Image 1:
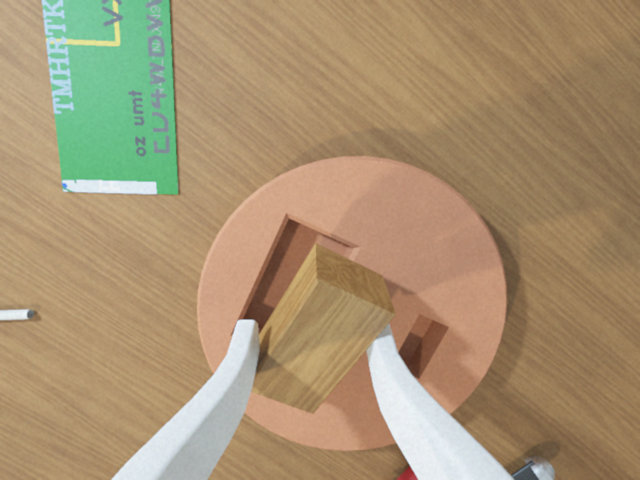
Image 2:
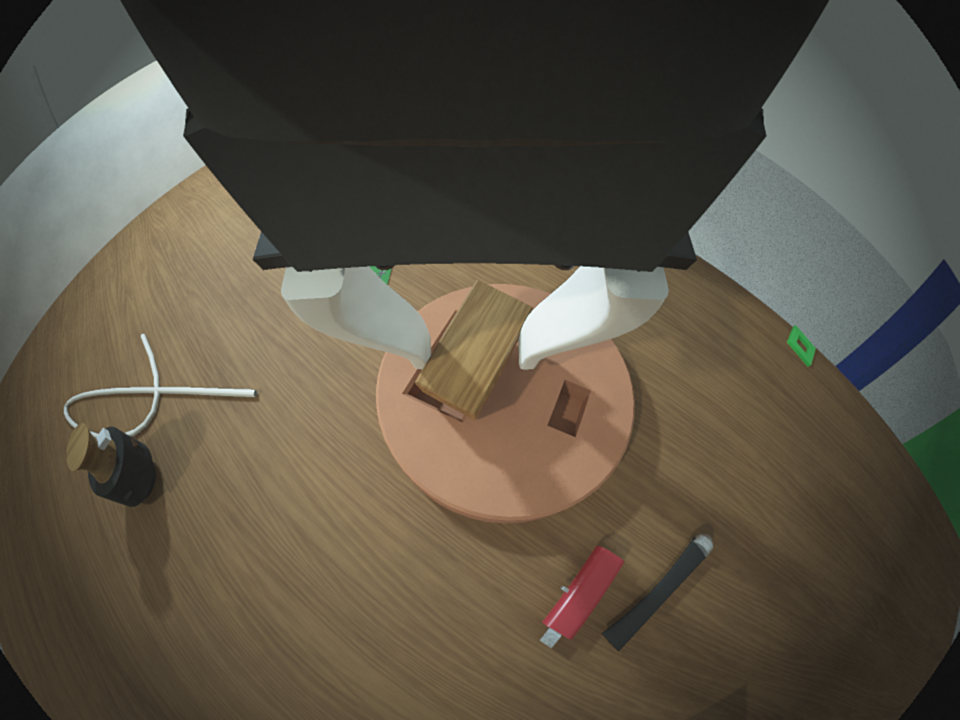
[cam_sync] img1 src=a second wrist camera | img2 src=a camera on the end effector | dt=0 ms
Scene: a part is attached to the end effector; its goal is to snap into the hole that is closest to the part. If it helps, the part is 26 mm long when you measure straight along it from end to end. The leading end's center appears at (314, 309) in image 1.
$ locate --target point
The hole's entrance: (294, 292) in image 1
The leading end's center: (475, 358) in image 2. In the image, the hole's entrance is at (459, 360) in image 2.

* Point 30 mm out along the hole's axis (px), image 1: (291, 320)
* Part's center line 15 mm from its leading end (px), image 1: (314, 334)
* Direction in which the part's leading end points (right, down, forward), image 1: [0.00, -0.45, 0.89]
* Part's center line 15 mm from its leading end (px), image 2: (476, 349)
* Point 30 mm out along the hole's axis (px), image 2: (458, 328)
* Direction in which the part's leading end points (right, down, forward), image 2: [0.00, 0.25, 0.97]
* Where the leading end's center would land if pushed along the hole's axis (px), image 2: (475, 367)
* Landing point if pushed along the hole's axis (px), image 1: (313, 301)
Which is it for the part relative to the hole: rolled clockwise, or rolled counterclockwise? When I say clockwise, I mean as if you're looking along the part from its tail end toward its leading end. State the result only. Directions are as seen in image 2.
Clockwise
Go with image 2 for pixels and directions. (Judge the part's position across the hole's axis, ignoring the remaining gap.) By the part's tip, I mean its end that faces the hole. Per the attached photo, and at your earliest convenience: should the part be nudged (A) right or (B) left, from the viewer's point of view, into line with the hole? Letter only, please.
B
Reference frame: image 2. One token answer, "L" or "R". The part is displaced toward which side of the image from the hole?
R
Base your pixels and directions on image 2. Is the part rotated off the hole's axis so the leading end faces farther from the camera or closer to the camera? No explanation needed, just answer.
Farther
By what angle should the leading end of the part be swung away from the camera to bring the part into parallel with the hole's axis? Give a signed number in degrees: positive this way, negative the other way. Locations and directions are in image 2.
-16
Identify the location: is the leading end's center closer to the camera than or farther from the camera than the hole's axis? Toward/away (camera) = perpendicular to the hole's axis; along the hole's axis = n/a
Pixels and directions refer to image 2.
Closer
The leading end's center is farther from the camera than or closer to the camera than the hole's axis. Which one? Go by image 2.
Closer
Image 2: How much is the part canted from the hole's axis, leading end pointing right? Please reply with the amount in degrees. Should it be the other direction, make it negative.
2
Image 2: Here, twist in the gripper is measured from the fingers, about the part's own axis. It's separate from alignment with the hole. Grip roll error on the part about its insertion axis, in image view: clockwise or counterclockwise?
clockwise
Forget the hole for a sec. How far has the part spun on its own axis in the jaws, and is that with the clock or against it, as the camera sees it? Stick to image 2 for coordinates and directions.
29 degrees with the clock
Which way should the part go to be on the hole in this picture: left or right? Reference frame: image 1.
left
